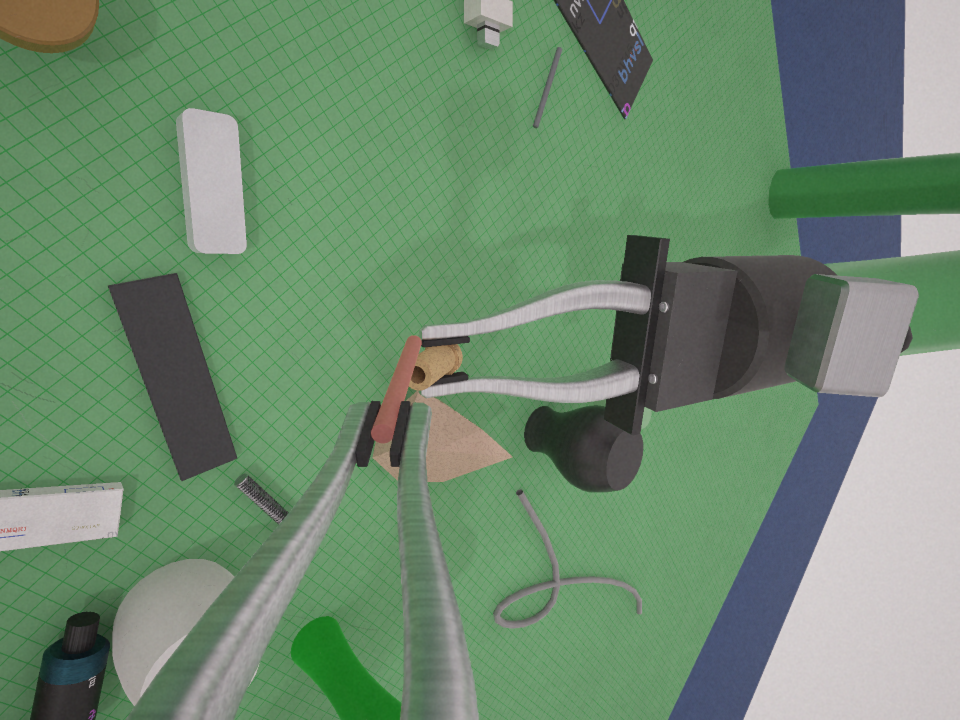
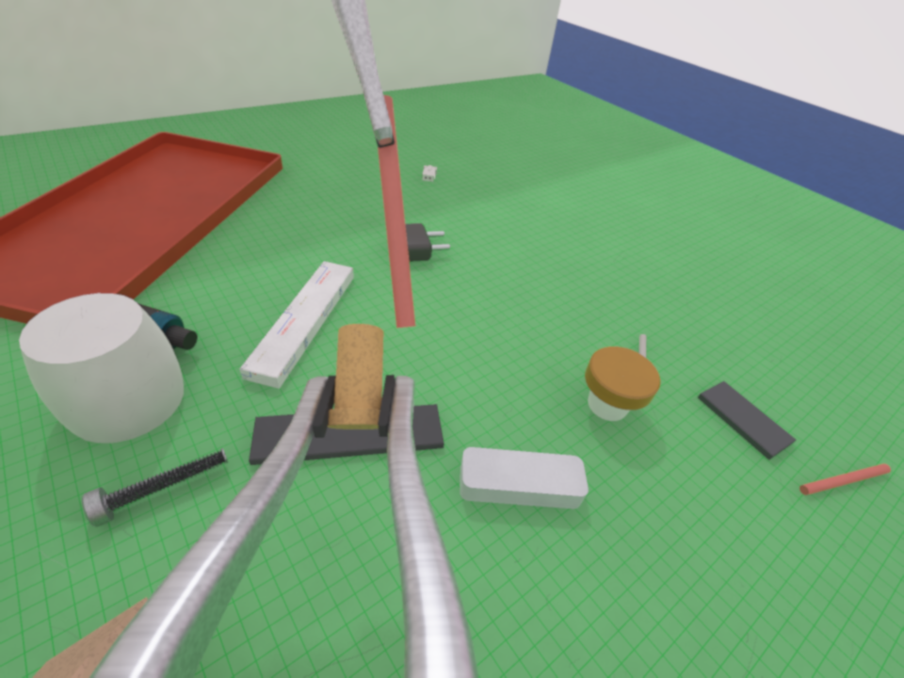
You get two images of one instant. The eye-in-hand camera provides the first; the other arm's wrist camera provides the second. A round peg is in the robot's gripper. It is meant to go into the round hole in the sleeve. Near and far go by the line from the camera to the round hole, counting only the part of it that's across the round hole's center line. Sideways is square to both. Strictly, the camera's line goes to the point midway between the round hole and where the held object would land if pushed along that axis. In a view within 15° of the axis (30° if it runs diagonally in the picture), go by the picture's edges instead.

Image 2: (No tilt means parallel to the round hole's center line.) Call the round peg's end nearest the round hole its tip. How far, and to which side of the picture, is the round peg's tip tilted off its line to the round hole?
7.5° to the right
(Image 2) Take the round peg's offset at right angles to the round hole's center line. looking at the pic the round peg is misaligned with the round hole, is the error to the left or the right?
to the right
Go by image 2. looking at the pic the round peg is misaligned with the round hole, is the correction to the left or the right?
to the left
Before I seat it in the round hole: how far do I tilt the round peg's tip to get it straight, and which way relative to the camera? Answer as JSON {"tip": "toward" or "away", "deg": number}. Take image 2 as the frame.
{"tip": "toward", "deg": 18.0}
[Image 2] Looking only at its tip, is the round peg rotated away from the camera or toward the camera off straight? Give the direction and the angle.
Away from the camera, 18.0°
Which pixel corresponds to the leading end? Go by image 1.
[413, 342]
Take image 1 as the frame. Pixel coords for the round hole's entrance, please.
[416, 374]
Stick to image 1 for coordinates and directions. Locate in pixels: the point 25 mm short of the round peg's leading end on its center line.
[403, 372]
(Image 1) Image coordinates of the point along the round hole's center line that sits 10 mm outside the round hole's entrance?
[403, 384]
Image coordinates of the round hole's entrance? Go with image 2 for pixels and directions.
[361, 330]
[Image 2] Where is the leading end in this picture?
[406, 326]
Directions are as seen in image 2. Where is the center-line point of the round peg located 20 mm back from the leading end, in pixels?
[398, 252]
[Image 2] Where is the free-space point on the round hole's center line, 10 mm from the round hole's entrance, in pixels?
[362, 294]
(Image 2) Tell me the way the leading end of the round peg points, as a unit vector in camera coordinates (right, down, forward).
[0.10, 0.99, 0.06]
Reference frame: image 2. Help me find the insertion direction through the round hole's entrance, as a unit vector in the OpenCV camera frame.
[0.01, 0.96, -0.27]
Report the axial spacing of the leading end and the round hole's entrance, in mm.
1 mm
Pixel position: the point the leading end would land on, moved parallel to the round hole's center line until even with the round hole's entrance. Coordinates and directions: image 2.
[406, 330]
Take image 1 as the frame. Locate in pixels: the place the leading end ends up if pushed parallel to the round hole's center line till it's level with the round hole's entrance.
[415, 341]
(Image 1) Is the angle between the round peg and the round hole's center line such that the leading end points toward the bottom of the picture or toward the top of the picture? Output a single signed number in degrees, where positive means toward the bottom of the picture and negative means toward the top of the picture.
-15.1
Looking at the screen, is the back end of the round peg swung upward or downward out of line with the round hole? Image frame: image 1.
downward
